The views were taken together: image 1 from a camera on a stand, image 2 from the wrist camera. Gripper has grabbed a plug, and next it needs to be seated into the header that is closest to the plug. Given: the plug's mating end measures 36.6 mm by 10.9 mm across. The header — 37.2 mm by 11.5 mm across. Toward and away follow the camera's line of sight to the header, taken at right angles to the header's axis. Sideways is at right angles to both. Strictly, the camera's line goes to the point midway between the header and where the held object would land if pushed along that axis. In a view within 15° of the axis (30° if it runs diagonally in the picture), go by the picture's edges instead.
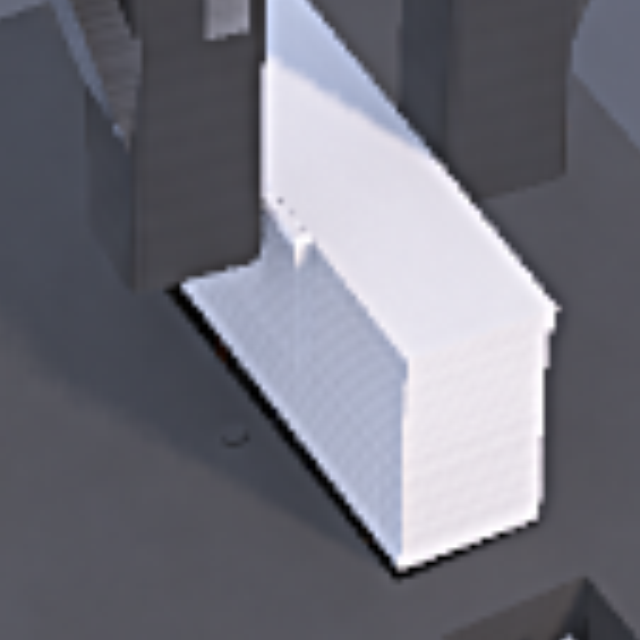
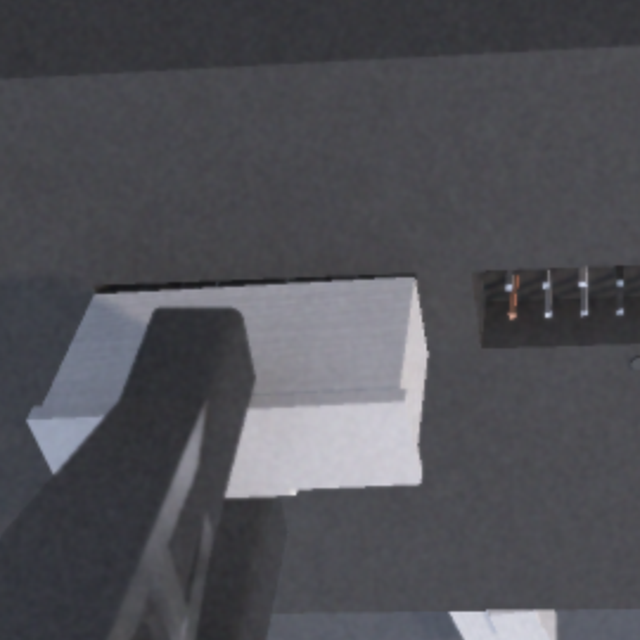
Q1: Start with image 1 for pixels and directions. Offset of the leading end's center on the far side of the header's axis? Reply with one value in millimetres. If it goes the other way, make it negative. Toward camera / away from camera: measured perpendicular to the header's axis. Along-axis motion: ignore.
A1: -0.2
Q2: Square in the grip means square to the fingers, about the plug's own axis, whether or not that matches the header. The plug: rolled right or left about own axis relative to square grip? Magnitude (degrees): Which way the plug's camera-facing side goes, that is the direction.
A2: Right, 4.3°
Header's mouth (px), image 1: (341, 392)
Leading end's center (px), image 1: (344, 385)
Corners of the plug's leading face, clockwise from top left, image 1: (154, 253), (291, 207), (538, 520), (400, 572)
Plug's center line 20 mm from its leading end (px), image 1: (346, 183)
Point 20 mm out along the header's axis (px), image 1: (325, 191)
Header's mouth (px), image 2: (264, 318)
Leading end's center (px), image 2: (264, 323)
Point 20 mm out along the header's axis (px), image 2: (228, 443)
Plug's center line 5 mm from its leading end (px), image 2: (257, 350)
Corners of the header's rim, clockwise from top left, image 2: (92, 285), (415, 273), (429, 350), (125, 360)
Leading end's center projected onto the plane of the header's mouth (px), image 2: (266, 317)
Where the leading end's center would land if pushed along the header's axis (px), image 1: (345, 394)
